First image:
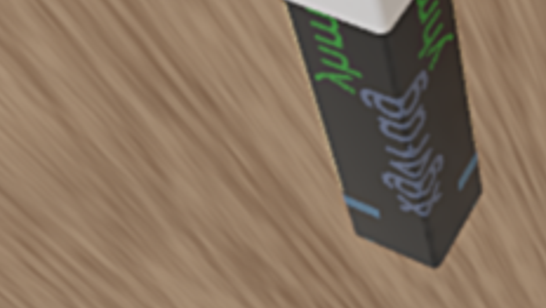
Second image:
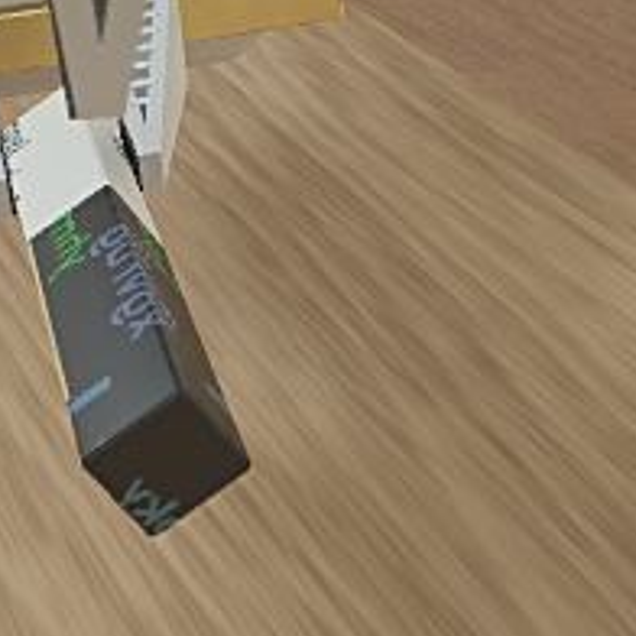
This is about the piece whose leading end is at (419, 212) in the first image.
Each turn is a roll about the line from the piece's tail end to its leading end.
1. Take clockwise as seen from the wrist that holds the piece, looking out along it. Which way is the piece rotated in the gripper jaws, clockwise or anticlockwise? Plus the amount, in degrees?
28 deg clockwise
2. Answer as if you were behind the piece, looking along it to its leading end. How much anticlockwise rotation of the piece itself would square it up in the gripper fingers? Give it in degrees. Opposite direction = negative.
28
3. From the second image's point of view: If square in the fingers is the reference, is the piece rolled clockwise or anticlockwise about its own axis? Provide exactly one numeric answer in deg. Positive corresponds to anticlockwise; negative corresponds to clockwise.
28
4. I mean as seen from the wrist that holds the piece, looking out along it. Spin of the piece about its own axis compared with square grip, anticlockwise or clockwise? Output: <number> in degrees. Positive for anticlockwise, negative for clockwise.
-28
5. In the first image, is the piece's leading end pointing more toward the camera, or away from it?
Away
